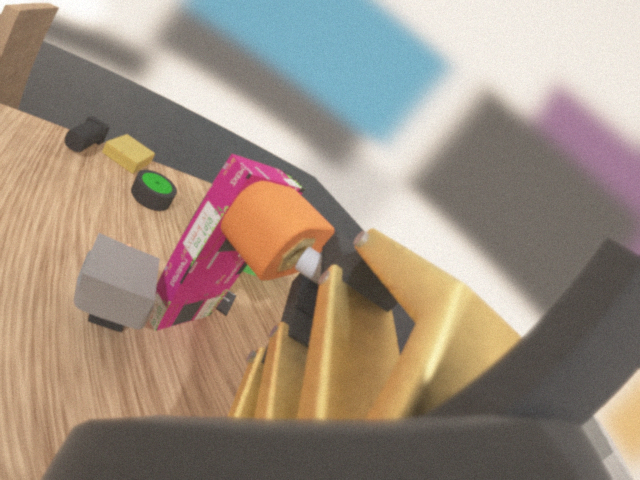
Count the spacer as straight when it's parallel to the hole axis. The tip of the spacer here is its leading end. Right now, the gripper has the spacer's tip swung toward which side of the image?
Left
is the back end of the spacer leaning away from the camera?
yes
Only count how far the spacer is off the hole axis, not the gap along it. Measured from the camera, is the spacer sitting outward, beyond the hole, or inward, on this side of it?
Outward
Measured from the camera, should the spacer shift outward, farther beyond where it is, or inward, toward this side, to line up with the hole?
Inward
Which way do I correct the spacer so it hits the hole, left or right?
left
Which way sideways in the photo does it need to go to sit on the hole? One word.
left
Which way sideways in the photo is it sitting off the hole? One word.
right
